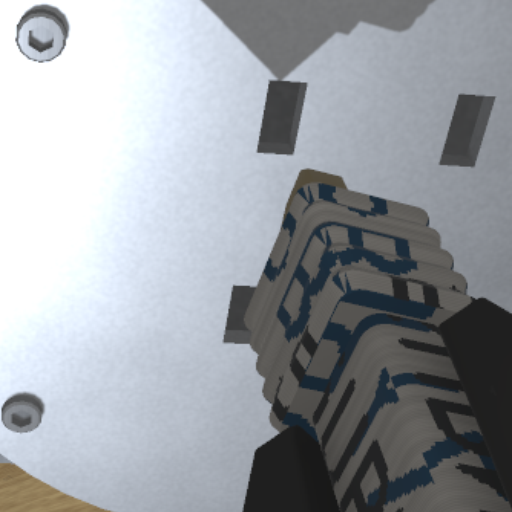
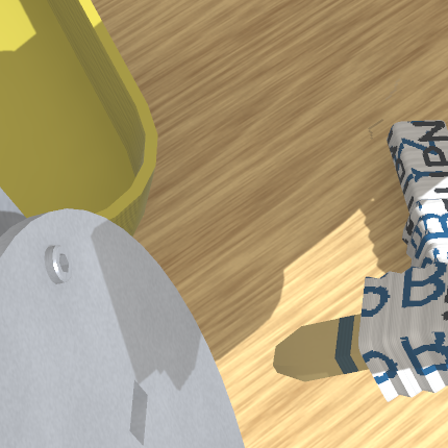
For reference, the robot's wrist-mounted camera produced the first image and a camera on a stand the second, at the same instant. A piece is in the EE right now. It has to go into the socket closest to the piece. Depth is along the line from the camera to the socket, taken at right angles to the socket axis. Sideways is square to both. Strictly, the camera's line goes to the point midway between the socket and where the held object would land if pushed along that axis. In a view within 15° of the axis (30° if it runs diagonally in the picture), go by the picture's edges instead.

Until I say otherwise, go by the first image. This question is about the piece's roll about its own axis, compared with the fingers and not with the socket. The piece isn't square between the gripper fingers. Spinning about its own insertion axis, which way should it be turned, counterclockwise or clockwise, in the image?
clockwise

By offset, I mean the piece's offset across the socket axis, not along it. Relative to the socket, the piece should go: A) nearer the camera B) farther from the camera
B

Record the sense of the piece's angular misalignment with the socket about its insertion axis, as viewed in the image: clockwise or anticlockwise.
clockwise

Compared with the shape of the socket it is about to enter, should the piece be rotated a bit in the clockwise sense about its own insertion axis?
No

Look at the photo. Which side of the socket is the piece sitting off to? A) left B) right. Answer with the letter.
A

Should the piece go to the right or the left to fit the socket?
It should go to the right.

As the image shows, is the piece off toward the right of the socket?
No
